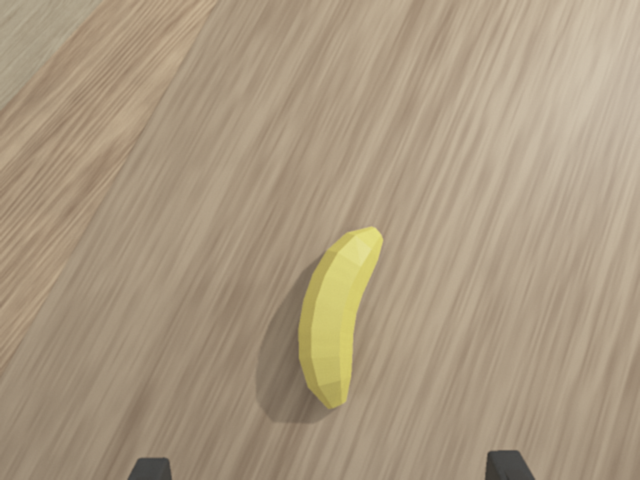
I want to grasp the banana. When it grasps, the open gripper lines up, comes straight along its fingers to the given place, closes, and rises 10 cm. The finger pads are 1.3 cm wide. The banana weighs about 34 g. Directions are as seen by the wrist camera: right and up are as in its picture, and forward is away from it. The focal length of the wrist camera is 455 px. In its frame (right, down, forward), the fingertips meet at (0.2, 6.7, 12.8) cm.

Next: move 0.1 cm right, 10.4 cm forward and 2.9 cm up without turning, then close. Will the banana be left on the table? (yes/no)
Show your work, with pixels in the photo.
Open fingertips: (239, 315) and (412, 311)
Their height above the table: 1.1 cm
Way in: clear.
The fingers overlap it by 1.8 cm from their tips.
Width at the pads: 2.9 cm
Once gripped, the pads press on it head-on.
Weight: about 34 g
Center of mass: (336, 308)
The pads can hold that.
Answer: no

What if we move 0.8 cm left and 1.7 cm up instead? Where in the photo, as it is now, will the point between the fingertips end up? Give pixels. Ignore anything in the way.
(300, 416)

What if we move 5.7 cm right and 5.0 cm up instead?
(529, 299)

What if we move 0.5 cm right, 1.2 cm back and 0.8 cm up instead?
(348, 468)
